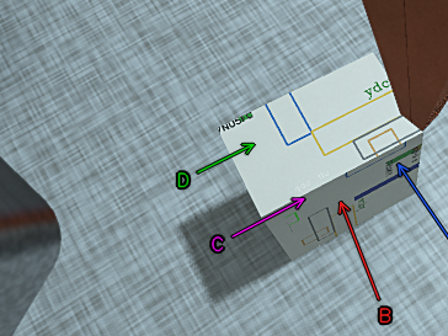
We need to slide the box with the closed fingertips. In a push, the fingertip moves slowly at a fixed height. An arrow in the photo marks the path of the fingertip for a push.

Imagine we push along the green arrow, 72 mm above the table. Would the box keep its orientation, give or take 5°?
No.
